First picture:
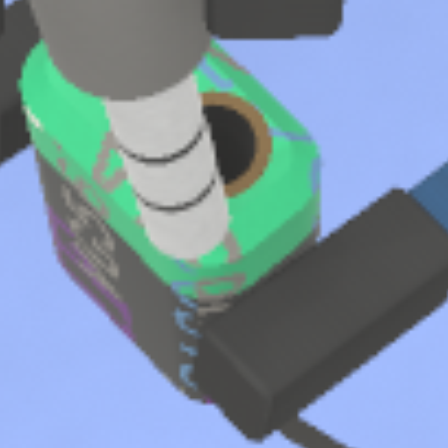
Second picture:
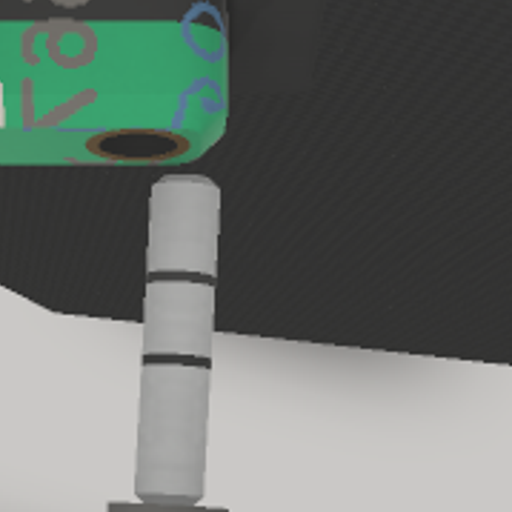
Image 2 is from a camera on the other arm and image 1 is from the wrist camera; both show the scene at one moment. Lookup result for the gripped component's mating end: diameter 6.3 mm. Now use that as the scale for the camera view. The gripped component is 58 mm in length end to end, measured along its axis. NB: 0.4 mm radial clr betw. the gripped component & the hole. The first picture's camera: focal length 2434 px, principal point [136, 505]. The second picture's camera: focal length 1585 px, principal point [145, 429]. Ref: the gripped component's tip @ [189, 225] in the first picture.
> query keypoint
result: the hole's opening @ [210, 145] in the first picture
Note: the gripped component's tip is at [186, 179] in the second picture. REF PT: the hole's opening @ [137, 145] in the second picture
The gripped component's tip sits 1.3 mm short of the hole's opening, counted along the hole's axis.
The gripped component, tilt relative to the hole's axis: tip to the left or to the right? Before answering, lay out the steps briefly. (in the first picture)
Tip at [189, 225]
30 mm back along its center line: [129, 23]
If it were straight, that would be at [171, 20]
The difference has a component of 41.7 px to the left
At about 15.8 px/mm, that's 41.7 / 15.8 = 2.6 mm
Its back end leans asin(2.6 / 30) = 5° that way, so its tip points to the right
Answer: Right
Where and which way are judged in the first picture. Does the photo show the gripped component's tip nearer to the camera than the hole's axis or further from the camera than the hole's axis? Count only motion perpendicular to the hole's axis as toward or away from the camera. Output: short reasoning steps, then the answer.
The first picture: tip at [189, 225], hole at [210, 145]
The second picture: tip at [186, 179], hole at [137, 145]
Let g be the gap along the axis, d the offset away from the first picture's camera, and s the offset to the right in the first picture
s ≈ -2.1 mm
In the first picture it looks -5.8 mm out along the axis: 0.46 g + 0.89 d + 0.01 s = -5.8
In the second picture it looks 3.1 mm out along the axis: 0.95 g - 0.18 d - 0.24 s = 3.1
Solving: g = 1.4 mm, d = -7.2 mm
Answer: Nearer
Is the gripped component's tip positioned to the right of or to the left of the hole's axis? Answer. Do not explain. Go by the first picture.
Left
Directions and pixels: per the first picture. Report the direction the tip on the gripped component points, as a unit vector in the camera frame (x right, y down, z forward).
[0.15, 0.32, 0.94]
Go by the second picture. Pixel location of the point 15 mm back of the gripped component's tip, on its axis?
[177, 341]
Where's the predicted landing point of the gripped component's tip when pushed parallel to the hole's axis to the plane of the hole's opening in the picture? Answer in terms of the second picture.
[186, 165]
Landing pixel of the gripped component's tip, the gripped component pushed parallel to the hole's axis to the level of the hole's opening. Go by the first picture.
[189, 233]
